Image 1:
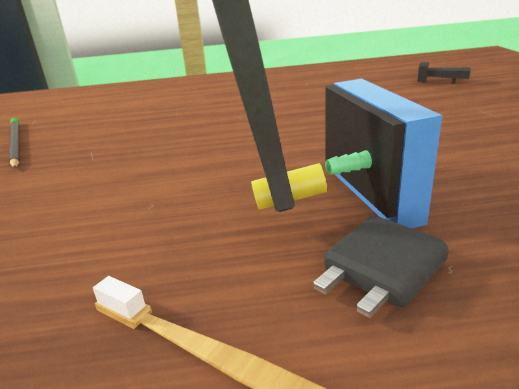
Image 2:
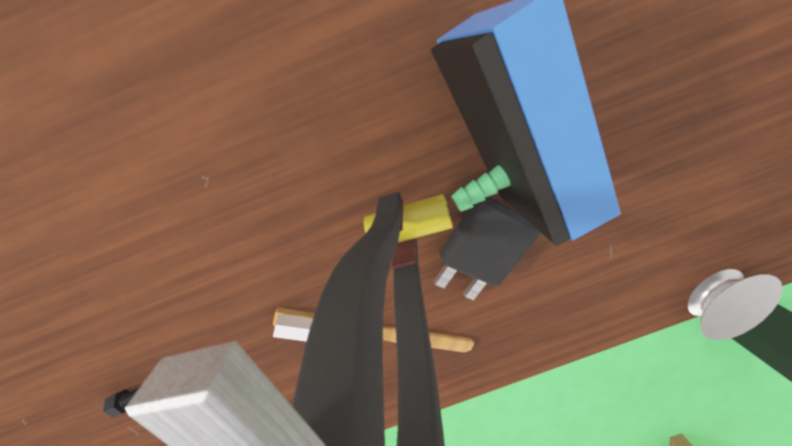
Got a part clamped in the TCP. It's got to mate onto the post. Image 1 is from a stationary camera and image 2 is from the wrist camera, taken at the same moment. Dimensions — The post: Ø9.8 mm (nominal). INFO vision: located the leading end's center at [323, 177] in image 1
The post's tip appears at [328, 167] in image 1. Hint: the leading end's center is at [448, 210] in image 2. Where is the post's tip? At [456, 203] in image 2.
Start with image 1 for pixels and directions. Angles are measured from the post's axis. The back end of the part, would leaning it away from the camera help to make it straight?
No
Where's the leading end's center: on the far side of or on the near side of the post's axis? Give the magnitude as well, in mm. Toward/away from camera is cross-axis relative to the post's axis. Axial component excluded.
Near side, 1.0 mm
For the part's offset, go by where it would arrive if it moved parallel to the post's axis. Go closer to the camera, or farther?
Farther.
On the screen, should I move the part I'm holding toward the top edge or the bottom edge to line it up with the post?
top
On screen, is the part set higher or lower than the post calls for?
lower
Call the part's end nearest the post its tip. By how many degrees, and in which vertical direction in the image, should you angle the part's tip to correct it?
3.3° down
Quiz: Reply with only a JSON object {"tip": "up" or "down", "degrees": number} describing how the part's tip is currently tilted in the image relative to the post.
{"tip": "up", "degrees": 3.3}
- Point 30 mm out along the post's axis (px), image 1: [274, 178]
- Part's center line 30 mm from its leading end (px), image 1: [268, 192]
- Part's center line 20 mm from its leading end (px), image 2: [405, 222]
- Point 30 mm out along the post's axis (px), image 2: [396, 239]
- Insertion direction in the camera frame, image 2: [0.85, -0.51, -0.13]
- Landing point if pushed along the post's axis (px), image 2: [456, 205]
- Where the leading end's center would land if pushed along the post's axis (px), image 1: [330, 175]
